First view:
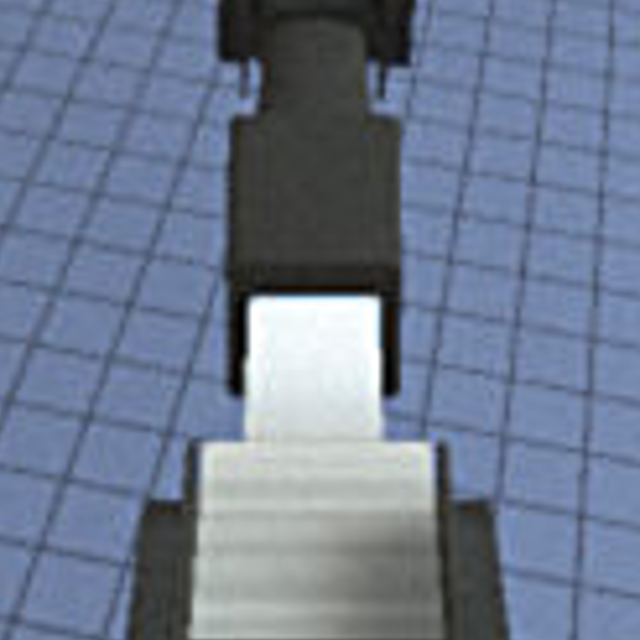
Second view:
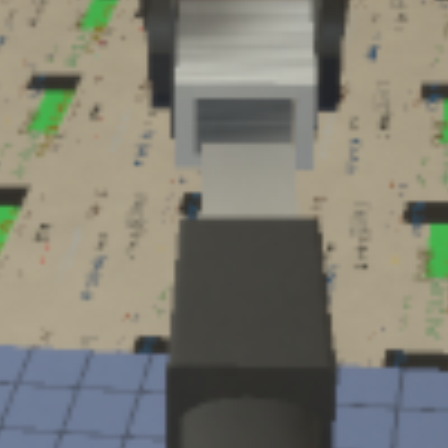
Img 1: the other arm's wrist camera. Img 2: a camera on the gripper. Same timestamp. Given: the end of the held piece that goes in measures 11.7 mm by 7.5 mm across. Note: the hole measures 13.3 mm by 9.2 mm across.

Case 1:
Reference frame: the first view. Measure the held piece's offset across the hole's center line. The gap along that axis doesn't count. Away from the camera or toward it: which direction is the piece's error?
Away from the camera.

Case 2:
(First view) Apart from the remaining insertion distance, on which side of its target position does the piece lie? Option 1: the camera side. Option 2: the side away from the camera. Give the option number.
2
